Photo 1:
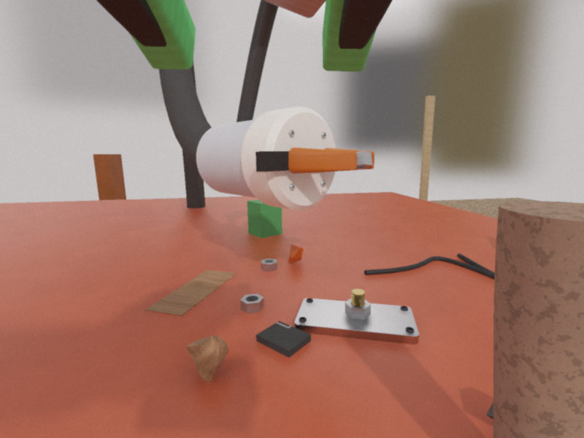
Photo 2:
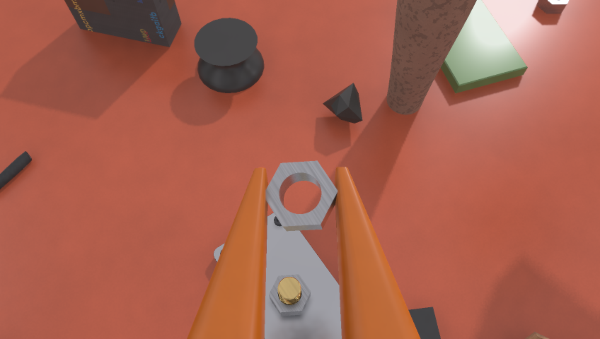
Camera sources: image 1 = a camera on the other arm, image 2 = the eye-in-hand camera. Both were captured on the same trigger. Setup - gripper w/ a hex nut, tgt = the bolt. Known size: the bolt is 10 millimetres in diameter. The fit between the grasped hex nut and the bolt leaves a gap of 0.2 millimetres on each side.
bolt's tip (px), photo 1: (358, 291)
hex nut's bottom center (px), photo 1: (357, 167)
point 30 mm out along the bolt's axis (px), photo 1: (359, 251)
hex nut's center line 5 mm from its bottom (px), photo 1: (357, 160)
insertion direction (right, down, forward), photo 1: [0.01, 0.98, 0.20]
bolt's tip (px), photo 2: (289, 287)
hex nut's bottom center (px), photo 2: (303, 200)
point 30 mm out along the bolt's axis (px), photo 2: (287, 267)
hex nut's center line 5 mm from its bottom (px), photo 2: (301, 196)
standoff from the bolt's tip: 88 mm
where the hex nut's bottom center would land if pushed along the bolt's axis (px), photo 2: (303, 285)
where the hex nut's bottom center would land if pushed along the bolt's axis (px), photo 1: (354, 294)
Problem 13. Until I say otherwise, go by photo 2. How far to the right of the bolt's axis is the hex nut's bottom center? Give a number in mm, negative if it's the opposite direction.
+6
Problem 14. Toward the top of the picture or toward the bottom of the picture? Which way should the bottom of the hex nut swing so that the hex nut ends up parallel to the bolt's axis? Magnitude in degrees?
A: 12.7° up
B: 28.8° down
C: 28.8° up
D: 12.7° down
D
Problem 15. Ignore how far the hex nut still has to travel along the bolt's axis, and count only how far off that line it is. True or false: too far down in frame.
False
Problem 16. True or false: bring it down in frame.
True
